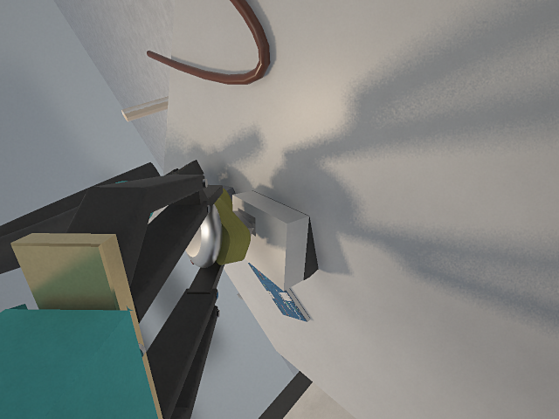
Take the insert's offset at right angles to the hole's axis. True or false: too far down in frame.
True
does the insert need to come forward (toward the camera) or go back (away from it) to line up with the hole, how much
back, 2.7 mm
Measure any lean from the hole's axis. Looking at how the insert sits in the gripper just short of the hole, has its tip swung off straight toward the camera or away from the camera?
Its tip has swung 6° away from the camera.
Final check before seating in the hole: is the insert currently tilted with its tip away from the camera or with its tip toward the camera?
It is tilted with its tip 6° away from the camera.
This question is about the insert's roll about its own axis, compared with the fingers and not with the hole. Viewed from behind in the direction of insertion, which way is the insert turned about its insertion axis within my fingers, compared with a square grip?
Clockwise
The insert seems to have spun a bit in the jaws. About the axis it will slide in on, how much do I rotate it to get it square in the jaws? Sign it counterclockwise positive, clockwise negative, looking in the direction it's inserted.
16°
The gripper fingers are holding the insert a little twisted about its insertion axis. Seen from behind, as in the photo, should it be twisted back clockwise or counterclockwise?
Counterclockwise
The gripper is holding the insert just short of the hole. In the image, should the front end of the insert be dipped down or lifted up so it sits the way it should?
up
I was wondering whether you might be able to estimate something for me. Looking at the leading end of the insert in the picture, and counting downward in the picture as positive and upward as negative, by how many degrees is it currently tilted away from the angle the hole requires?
+10°
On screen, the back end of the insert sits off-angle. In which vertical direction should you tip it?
Down
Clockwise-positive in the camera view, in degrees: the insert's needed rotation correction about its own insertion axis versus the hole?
-13°
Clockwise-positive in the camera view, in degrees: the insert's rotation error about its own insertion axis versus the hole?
13°
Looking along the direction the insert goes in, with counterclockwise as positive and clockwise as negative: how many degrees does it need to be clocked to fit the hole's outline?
13°
